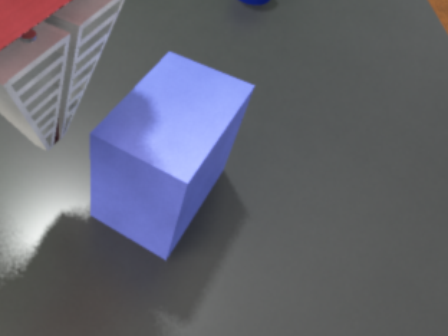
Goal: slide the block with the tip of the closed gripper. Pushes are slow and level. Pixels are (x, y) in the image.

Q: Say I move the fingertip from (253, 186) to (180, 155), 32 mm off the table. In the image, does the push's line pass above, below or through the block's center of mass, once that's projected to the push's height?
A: Through it

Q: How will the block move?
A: It slides along with almost no turn.
